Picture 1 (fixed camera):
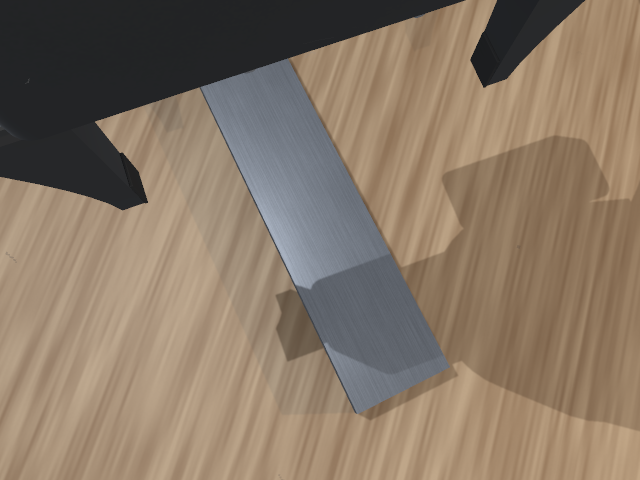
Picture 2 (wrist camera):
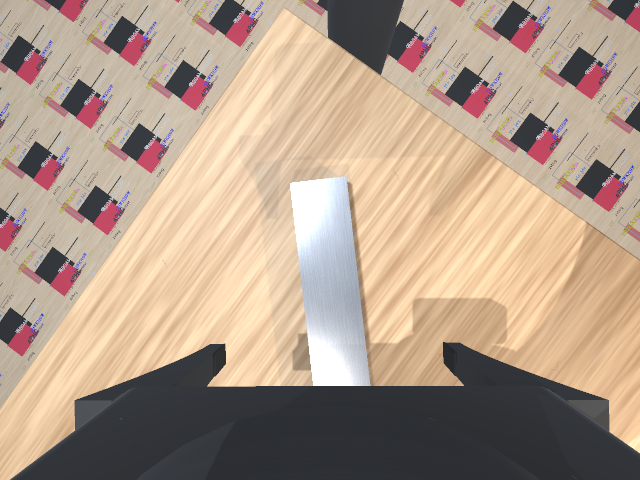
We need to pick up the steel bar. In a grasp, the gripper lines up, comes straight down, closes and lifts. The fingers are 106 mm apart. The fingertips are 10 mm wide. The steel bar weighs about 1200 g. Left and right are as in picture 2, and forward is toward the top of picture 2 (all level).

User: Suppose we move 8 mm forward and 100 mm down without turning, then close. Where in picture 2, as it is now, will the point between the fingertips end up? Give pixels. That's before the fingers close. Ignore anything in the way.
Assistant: (332, 297)

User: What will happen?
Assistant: It's held firmly, and lifts cleanly.

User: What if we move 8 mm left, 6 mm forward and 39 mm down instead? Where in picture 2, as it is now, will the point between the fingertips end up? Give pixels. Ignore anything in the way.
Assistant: (318, 320)

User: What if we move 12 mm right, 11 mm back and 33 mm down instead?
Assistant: (353, 352)

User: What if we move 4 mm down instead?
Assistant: (333, 350)

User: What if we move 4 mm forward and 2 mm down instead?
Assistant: (333, 343)

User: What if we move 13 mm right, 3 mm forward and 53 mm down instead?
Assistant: (352, 319)

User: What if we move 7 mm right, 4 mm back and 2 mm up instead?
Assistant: (348, 363)

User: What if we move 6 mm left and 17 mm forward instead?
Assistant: (320, 318)
